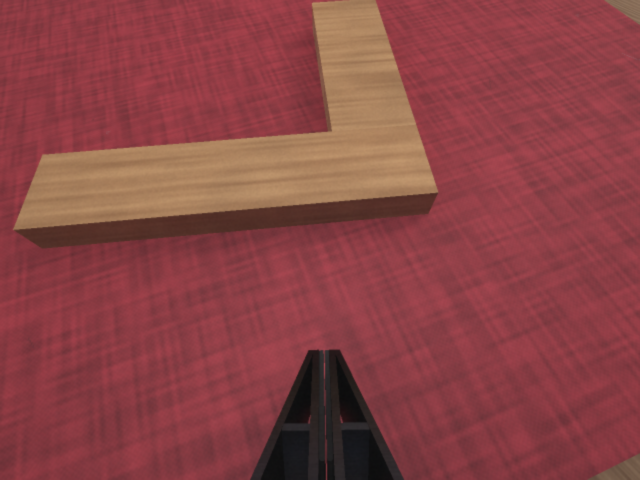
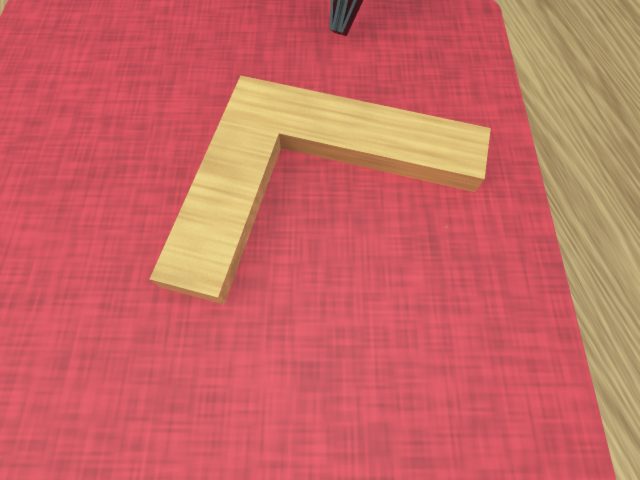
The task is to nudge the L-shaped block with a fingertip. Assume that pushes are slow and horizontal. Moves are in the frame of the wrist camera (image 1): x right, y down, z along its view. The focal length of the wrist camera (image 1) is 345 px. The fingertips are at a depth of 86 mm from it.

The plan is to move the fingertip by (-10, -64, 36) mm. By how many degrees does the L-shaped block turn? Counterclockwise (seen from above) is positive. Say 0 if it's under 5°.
0

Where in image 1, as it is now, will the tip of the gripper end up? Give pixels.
(295, 153)

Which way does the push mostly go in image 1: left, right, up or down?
up

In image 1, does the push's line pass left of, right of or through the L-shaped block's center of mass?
Through it
